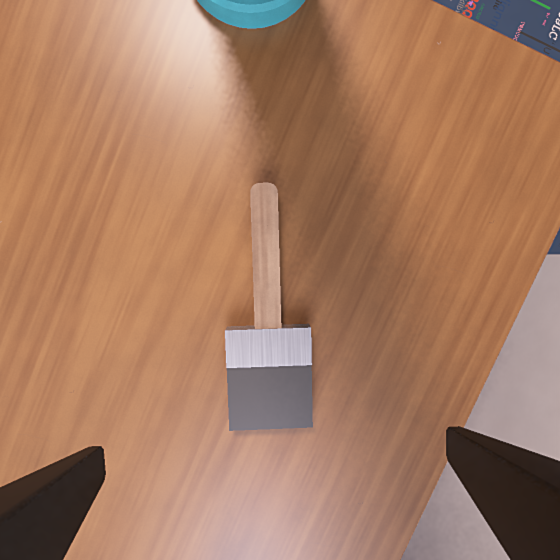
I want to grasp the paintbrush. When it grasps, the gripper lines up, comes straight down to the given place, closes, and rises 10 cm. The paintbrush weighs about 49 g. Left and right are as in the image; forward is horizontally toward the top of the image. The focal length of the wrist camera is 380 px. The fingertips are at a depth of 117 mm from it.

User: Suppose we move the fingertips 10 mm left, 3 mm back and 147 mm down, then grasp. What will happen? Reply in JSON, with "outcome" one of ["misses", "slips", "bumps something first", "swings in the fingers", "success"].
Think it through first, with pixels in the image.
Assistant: Open fingertips: [181, 345] and [332, 338]
Their height above the table: 6 mm
Way in: clear.
The fingers overlap it by 7 mm from their tips.
Width at the pads: 57 mm
Once gripped, the pads press on it head-on.
Weight: about 49 g
Center of mass: [268, 336], 3 mm horizontally from the middle of where it's gripped
The pads can hold that.
Answer: {"outcome": "success"}
